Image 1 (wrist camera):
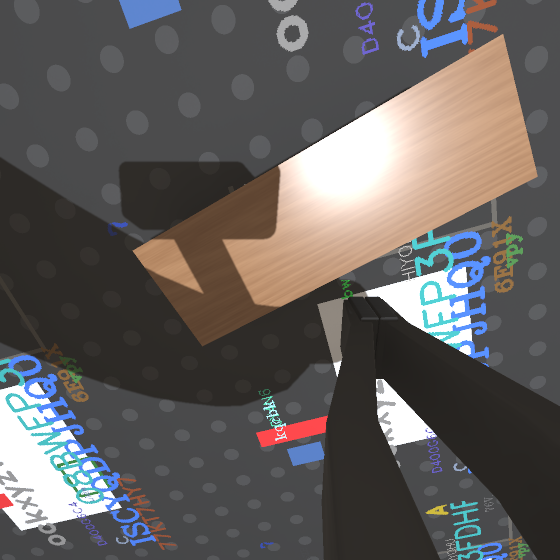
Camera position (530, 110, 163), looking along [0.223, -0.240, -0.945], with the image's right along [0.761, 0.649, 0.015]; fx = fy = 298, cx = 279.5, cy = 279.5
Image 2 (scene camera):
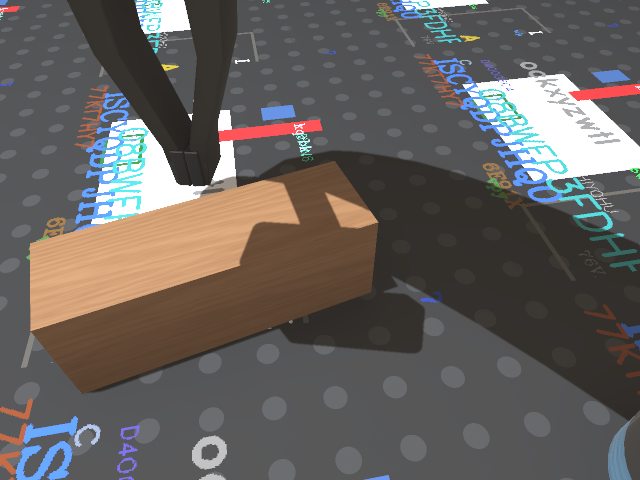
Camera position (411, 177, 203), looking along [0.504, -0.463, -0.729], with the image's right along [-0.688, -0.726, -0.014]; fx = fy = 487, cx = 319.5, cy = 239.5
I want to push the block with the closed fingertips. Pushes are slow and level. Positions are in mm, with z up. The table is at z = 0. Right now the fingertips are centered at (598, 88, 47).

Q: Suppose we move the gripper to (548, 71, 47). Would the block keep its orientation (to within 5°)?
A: No.

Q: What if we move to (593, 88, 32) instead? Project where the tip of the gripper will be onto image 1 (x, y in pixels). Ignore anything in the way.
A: (345, 304)

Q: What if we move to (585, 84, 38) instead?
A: (328, 304)

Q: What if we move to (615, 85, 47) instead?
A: (382, 350)

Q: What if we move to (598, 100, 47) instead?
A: (381, 306)

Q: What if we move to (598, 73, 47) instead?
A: (337, 346)
